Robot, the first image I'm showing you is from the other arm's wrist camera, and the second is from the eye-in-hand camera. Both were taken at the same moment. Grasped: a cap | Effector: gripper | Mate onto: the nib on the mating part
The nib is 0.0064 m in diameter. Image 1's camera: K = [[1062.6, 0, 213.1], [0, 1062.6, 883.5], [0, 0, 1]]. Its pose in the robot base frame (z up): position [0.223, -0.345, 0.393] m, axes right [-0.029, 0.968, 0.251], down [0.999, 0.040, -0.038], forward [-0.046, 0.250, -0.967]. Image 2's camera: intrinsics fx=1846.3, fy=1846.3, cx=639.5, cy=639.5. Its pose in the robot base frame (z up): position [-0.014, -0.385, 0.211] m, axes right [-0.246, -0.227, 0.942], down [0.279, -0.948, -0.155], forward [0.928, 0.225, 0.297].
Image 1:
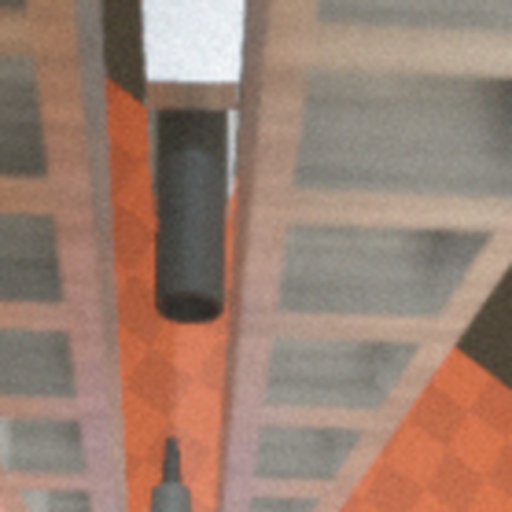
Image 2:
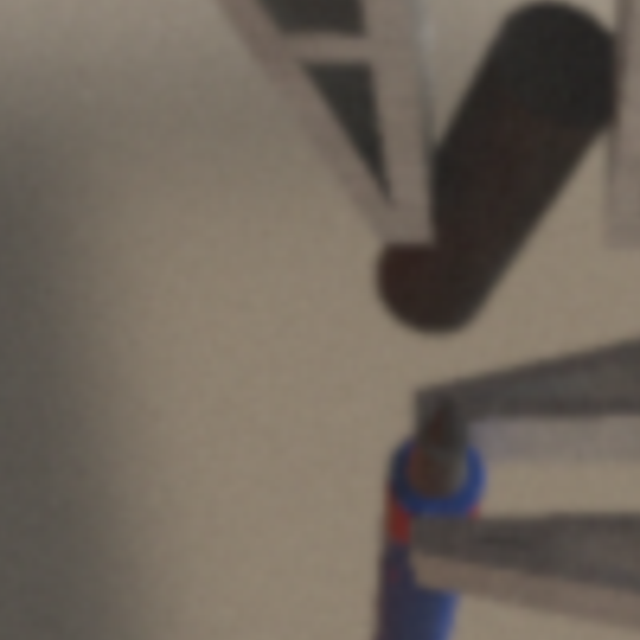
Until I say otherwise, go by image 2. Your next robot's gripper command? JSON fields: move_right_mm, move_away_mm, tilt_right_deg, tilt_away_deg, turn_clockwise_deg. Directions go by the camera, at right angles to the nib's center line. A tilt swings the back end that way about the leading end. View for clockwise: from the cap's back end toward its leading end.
{"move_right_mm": 3.2, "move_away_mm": -2.0, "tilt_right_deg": -12, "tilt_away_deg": -2, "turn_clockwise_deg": 0}
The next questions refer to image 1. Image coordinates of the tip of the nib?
(172, 440)
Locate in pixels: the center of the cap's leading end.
(190, 310)
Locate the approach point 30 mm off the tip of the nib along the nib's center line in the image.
(174, 243)
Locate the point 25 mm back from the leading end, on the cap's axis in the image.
(192, 128)
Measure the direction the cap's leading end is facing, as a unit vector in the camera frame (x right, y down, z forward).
[-0.02, 1.00, 0.08]
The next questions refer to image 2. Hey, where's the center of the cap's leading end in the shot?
(428, 284)
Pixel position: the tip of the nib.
(447, 405)
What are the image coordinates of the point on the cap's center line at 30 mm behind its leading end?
(533, 110)
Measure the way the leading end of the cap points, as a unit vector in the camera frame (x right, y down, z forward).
[-0.36, 0.26, 0.90]
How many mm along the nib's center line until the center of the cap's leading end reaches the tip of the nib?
21.9 mm
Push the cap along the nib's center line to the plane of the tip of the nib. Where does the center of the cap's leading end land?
(417, 382)
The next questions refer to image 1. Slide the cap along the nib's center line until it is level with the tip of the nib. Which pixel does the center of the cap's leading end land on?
(188, 452)
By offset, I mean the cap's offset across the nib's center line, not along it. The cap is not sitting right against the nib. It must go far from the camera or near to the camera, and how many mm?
Near to the camera, by 3.0 mm.
